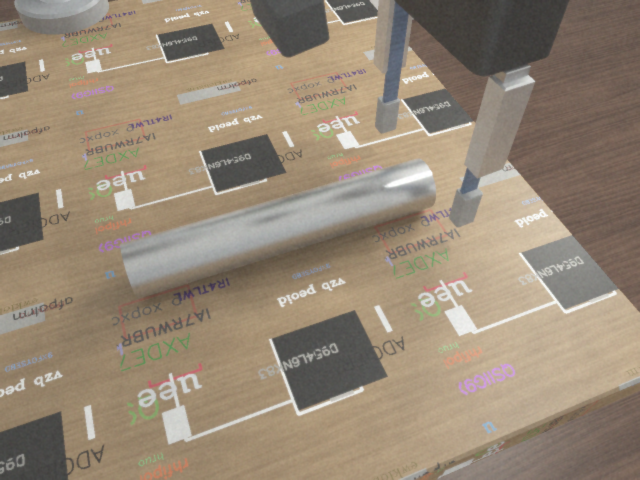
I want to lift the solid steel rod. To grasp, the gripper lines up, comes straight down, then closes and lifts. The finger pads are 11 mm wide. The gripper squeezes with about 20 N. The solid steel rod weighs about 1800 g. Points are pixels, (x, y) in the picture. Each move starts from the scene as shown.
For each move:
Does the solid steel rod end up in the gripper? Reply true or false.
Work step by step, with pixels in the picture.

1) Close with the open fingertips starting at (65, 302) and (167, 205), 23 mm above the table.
Way in: clear.
The fingers overlap it by 10 mm from their tips.
They meet a corner or a slope.
That's too steep for friction to hold.
Answer: false

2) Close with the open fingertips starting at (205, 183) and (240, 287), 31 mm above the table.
Way in: clear.
The fingers overlap it by 7 mm from their tips.
They meet a corner or a slope.
That's too steep for friction to hold.
Answer: false
